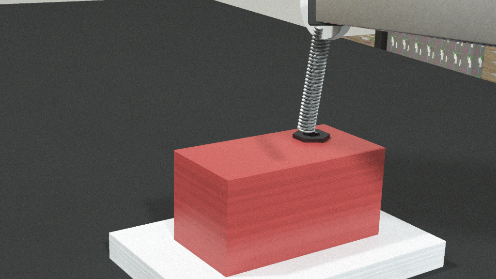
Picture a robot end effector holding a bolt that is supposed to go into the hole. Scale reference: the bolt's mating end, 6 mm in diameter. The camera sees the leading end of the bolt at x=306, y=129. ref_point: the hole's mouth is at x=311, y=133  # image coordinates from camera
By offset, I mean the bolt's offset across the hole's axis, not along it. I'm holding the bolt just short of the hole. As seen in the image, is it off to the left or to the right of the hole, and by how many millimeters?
To the left, 2.0 mm
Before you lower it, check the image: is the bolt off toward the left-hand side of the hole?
Yes
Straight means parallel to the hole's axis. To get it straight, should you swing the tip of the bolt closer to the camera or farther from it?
closer
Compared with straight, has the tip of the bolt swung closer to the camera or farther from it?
farther
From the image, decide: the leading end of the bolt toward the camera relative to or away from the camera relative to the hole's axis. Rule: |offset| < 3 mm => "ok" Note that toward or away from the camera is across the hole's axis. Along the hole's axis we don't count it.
Toward
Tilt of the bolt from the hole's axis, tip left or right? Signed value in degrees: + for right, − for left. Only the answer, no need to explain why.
-6.2
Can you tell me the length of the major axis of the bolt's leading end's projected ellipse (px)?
18 px
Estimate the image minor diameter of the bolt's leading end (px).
6 px
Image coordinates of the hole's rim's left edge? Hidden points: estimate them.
x=302, y=133
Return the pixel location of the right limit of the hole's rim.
x=320, y=134
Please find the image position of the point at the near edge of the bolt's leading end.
x=305, y=132
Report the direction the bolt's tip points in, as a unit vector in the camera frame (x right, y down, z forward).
[-0.13, 0.92, 0.38]
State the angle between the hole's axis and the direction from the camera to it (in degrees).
73.3 deg
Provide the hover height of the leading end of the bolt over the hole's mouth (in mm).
17.1 mm
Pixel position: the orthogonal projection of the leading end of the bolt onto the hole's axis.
x=313, y=91
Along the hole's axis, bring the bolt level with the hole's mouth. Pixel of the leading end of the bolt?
x=303, y=179
